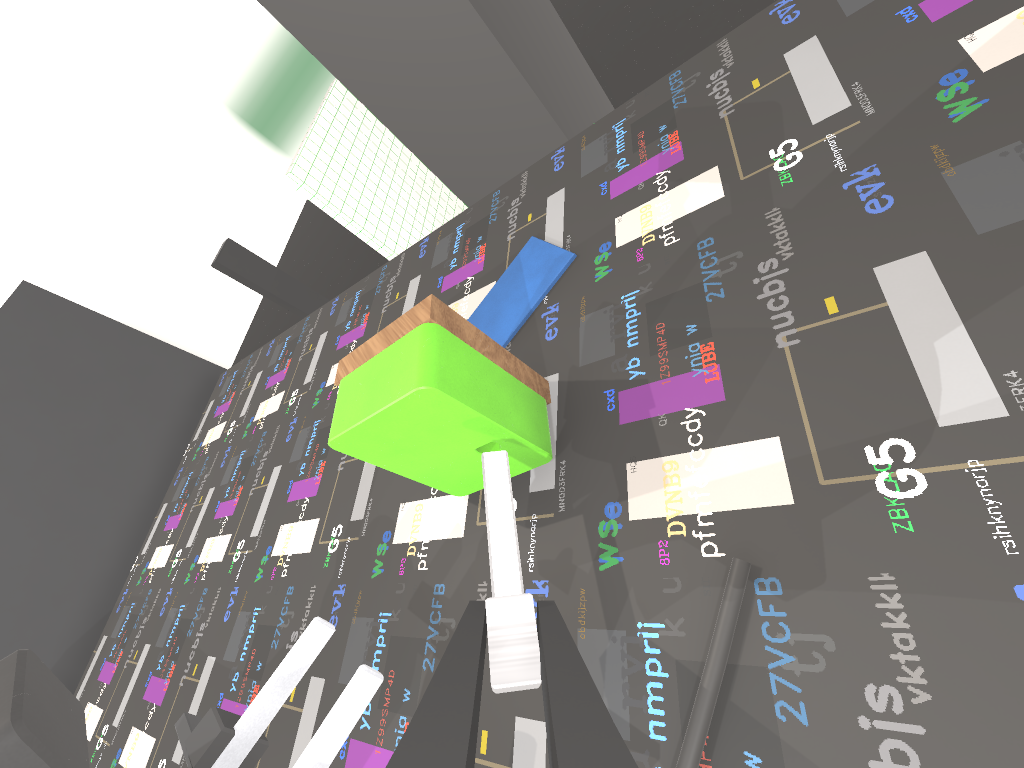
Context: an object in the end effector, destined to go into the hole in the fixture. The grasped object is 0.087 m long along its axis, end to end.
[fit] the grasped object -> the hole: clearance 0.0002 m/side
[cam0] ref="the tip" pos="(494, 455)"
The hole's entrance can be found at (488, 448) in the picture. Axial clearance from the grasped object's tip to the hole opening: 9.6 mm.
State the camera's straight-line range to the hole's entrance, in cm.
22.3 cm

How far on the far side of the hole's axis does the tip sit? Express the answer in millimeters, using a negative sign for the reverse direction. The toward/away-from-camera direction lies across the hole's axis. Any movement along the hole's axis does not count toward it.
-11.5

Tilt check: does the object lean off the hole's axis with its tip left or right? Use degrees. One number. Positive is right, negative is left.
-3.0

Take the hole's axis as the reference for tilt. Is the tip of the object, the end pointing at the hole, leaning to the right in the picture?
No

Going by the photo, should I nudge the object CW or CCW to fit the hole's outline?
Nudge it 39.2° CCW.

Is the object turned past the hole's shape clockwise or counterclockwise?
clockwise

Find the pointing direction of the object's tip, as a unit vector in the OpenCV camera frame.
[-0.11, -0.78, 0.62]

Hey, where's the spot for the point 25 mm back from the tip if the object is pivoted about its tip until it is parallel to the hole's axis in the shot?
(496, 509)

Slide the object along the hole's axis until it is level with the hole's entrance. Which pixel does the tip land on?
(493, 436)

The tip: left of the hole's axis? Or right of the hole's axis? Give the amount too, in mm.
2.9 mm right

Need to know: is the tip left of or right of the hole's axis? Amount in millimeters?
2.9 mm right

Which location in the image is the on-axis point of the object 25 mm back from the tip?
(499, 508)

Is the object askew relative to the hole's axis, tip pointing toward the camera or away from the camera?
away

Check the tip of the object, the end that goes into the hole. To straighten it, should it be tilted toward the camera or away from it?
Toward the camera
